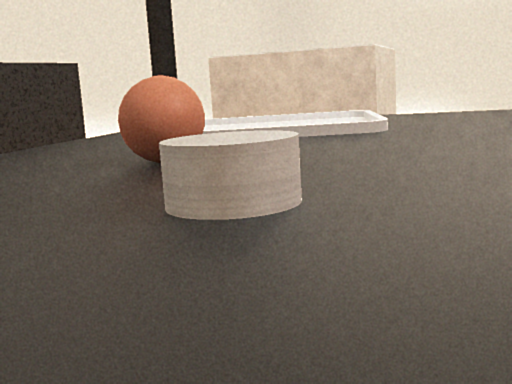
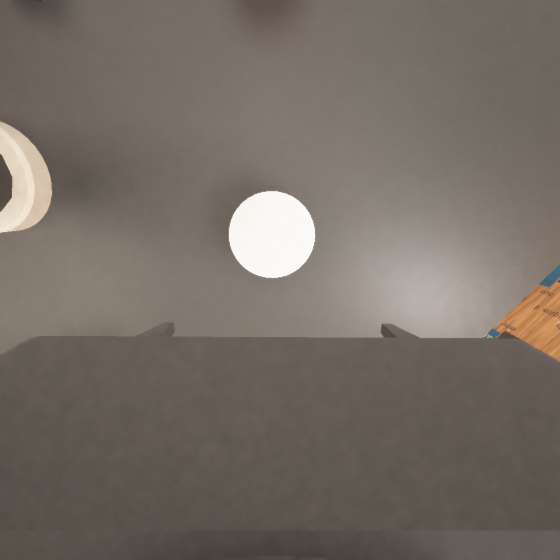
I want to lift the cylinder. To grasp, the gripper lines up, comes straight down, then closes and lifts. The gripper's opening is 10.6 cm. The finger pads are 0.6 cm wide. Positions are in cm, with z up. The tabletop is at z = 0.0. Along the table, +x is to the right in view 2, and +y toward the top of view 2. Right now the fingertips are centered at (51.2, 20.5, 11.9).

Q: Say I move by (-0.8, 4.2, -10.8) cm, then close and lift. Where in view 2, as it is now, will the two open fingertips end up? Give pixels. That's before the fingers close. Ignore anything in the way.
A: (207, 225) and (331, 226)

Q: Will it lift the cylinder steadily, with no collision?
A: Yes

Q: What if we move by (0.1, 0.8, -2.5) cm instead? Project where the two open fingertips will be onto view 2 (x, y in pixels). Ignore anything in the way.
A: (190, 295) and (369, 296)

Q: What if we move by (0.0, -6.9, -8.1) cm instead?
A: (217, 357) and (339, 357)

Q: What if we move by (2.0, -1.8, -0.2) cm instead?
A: (216, 355) and (413, 356)

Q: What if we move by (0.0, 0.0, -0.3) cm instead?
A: (176, 323) and (378, 325)

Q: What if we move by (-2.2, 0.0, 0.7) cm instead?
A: (123, 333) and (342, 334)

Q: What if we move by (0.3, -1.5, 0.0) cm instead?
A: (183, 352) and (384, 353)

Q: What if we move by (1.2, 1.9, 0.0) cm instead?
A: (194, 291) and (408, 292)

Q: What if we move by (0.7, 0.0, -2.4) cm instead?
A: (201, 308) and (378, 309)
